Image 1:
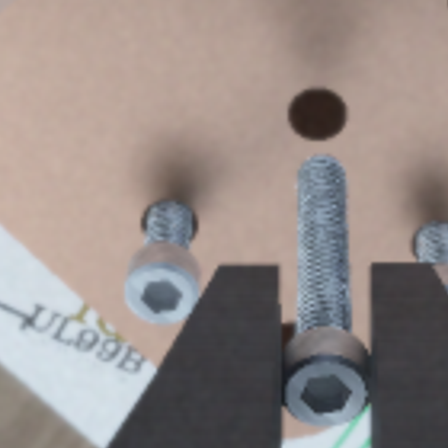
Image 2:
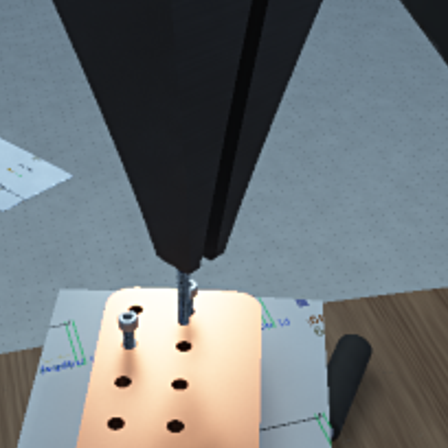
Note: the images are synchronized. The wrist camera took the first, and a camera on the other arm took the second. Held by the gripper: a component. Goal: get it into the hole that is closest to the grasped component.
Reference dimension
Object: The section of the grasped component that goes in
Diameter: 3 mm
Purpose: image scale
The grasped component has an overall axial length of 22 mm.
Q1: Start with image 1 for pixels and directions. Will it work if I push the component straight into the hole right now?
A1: Yes. It's lined up and straight, so slide it straight in.
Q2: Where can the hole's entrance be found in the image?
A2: (317,114)
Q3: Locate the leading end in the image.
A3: (321,174)
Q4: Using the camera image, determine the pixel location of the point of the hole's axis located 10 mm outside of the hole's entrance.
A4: (318,197)
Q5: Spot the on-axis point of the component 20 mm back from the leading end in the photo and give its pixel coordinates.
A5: (325,374)
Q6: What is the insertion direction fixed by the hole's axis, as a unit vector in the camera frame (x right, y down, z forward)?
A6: [0.01, -0.61, 0.79]
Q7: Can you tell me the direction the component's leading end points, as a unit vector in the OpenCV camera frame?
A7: [0.00, -0.61, 0.79]
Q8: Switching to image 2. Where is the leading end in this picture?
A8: (183,322)
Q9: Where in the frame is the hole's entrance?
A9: (183,346)
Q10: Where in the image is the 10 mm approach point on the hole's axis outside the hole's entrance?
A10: (183,313)
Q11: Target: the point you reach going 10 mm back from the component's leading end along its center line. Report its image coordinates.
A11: (183,287)
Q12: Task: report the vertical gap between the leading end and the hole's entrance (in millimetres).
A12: 7.7 mm
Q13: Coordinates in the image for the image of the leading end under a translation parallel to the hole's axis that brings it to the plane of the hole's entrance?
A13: (183,347)
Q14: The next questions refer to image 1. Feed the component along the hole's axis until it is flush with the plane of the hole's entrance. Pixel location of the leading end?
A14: (321,111)
